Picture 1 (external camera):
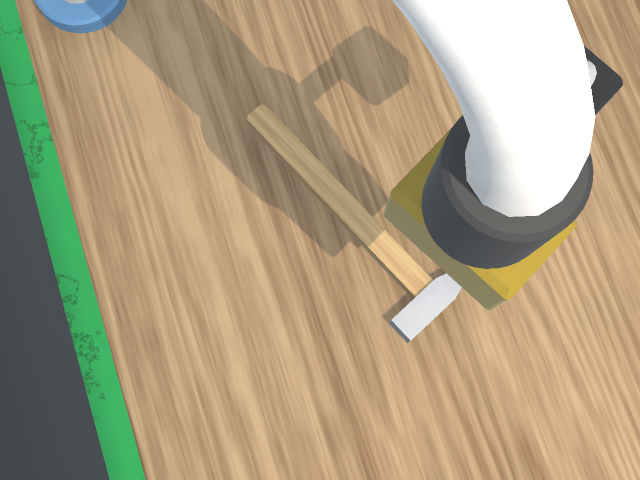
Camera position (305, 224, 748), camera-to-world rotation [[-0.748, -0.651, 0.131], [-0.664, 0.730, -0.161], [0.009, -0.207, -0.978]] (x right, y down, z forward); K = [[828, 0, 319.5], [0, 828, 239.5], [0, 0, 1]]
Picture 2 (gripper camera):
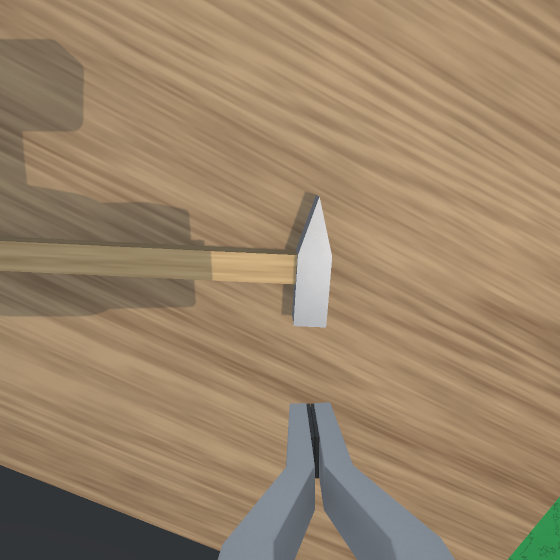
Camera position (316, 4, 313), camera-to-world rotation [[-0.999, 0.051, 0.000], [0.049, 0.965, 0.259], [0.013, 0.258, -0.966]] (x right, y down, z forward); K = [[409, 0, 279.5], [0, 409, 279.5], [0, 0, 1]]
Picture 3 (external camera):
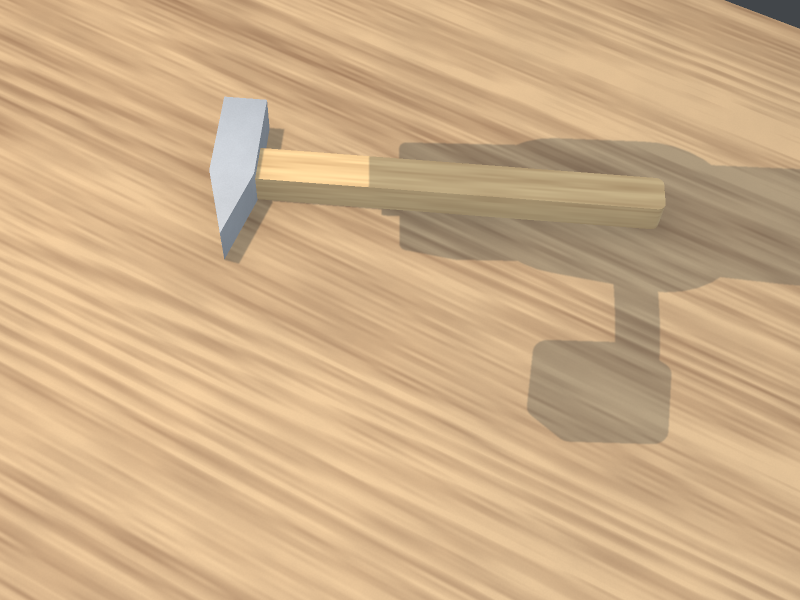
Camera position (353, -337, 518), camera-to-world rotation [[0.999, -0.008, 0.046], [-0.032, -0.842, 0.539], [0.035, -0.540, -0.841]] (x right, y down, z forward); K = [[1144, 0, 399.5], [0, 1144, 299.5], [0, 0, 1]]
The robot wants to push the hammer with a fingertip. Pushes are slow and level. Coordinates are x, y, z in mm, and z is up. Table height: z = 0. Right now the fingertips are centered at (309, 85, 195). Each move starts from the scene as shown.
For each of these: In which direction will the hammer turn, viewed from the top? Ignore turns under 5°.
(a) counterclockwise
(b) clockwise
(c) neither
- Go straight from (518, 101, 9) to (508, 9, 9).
b
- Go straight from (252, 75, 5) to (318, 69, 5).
a
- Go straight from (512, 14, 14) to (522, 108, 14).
a
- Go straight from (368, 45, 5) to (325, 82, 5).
a
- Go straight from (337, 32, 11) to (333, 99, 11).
a
